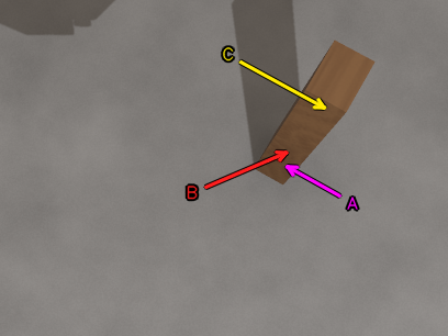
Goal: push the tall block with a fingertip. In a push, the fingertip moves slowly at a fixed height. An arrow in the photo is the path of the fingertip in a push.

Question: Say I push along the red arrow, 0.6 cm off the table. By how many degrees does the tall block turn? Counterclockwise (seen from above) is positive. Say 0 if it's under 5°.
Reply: 0
